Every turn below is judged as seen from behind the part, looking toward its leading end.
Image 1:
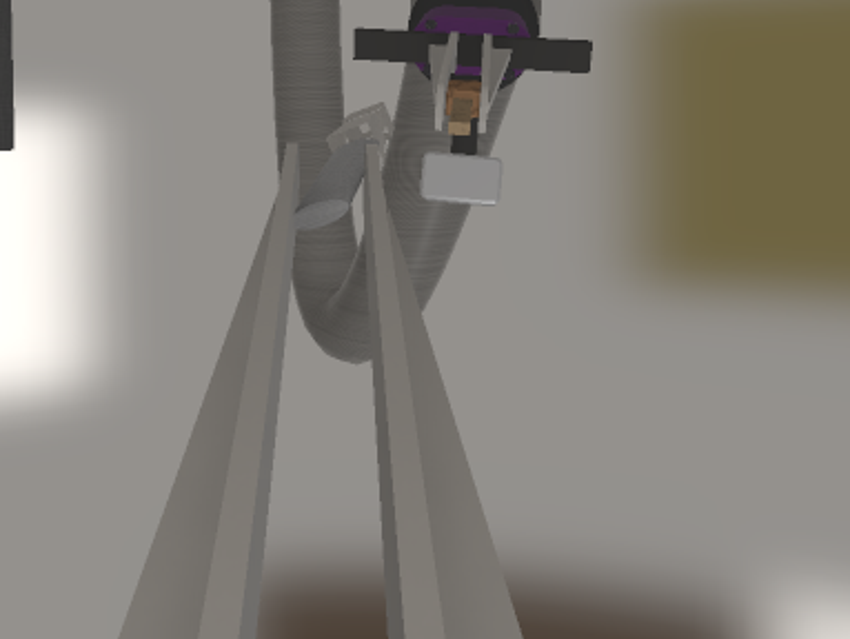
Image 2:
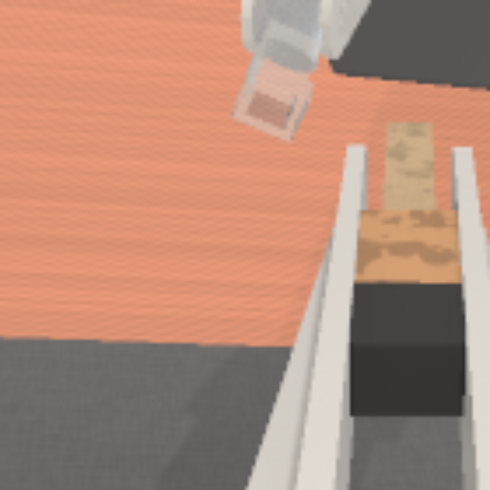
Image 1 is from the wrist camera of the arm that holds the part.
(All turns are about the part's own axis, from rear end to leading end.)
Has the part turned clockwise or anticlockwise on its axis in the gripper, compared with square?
Anticlockwise
